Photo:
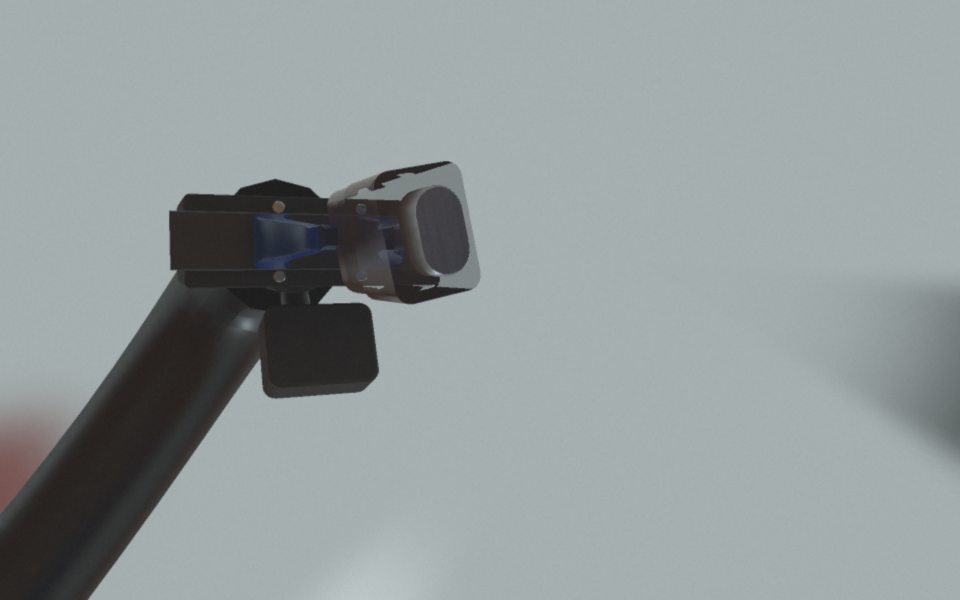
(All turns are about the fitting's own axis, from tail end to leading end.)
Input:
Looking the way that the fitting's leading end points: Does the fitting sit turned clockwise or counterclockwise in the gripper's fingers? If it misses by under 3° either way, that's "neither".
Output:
clockwise
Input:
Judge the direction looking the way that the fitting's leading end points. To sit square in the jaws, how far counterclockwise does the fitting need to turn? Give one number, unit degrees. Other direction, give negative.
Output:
12
